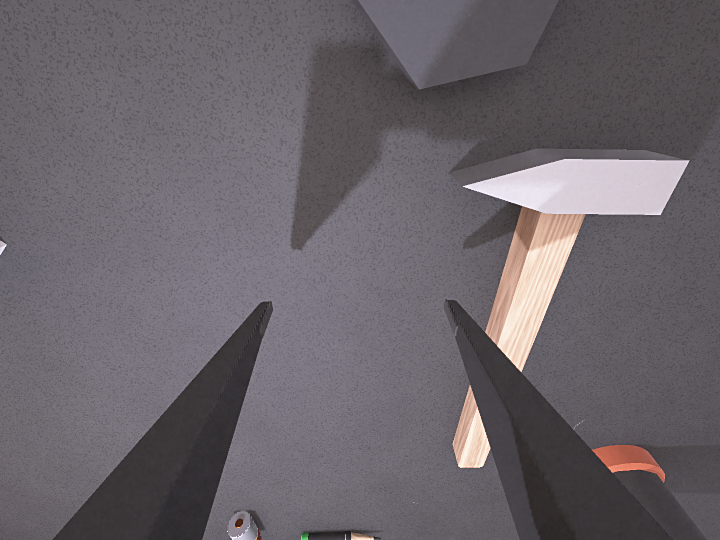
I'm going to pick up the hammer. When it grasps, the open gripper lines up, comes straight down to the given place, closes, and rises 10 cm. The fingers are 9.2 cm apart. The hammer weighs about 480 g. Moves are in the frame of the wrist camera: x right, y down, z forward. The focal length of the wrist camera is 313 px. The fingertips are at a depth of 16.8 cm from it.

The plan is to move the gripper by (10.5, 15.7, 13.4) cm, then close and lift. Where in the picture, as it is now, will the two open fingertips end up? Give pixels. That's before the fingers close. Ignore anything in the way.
(420, 452) and (515, 451)

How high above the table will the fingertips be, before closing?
0.4 cm

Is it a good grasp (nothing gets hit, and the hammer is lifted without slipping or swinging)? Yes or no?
No

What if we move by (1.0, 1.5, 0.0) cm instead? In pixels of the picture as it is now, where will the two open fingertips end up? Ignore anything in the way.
(291, 334) and (463, 332)

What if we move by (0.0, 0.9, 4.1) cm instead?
(289, 311) and (427, 310)
